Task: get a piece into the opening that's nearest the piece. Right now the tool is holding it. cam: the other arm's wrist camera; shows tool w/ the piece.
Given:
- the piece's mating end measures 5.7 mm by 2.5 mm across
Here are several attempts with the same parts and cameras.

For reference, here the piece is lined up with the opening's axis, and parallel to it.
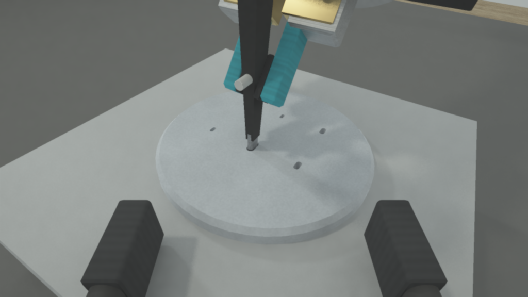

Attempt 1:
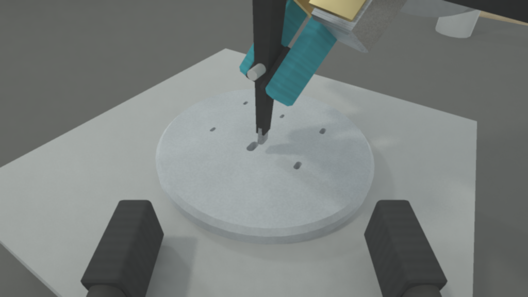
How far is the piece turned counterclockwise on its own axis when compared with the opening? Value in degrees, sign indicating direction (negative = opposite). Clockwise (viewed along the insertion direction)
1.4
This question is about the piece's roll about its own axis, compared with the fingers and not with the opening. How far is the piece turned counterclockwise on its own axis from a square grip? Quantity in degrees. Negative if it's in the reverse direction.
28.6
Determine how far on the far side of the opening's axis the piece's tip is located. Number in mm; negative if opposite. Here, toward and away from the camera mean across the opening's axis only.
-2.1
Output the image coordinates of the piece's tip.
(262, 140)
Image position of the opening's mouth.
(252, 146)
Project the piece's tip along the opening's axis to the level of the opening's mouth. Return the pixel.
(262, 150)

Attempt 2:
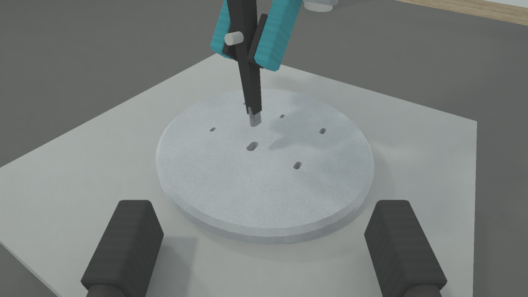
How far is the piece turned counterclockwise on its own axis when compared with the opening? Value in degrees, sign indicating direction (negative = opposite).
-1.0
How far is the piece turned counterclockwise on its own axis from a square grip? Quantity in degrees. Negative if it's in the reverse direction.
-0.8
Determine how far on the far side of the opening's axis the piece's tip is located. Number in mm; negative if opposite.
-0.7
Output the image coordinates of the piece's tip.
(256, 124)
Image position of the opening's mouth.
(252, 146)
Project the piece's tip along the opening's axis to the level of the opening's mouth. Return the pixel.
(255, 147)

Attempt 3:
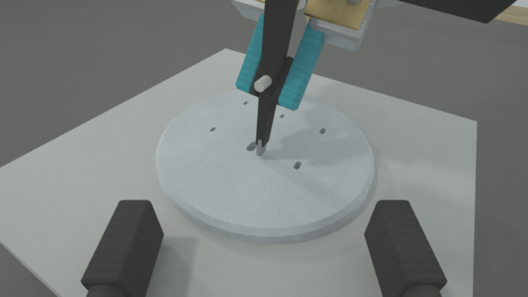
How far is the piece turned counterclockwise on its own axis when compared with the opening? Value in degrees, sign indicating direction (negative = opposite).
4.9
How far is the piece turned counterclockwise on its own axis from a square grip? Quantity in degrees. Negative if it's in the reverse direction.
-0.4
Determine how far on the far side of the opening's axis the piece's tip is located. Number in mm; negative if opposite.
-5.4
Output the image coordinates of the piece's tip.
(261, 152)
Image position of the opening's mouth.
(252, 146)
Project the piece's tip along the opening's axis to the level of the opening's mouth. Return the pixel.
(260, 155)

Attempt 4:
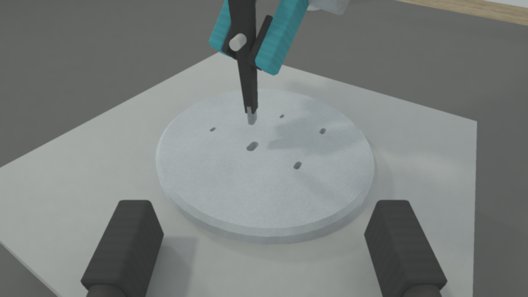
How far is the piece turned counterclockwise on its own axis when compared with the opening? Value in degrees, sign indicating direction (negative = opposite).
14.3
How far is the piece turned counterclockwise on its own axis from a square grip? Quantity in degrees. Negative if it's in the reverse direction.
14.3
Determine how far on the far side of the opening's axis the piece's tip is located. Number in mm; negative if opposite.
0.1
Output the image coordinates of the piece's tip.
(252, 121)
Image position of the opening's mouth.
(252, 146)
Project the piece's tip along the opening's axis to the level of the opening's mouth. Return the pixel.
(252, 146)

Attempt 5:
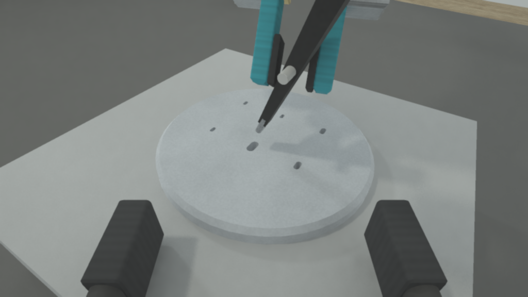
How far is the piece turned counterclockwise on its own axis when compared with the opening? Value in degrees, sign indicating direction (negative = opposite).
2.3
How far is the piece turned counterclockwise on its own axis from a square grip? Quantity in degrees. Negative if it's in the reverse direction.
-16.1
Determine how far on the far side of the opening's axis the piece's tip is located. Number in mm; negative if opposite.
-0.1
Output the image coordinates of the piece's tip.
(260, 128)
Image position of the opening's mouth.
(252, 146)
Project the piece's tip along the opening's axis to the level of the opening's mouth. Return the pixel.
(259, 146)

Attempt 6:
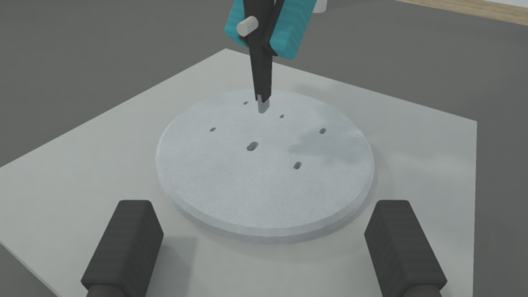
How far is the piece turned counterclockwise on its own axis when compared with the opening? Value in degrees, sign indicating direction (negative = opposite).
0.6
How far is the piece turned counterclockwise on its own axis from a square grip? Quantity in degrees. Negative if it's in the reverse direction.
0.2
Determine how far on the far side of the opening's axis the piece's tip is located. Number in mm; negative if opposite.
-2.3
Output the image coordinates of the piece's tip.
(264, 109)
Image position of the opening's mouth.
(252, 146)
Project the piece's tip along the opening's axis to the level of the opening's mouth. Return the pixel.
(261, 150)

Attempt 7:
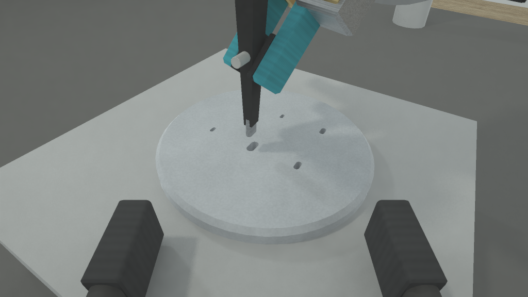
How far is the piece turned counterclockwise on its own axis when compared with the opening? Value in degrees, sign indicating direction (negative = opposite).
1.8
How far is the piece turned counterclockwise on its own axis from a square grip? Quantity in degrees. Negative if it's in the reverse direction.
21.6
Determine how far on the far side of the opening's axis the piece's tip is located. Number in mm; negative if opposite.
-1.4
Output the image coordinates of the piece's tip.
(251, 133)
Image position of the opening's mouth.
(252, 146)
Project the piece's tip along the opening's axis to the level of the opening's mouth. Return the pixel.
(250, 148)
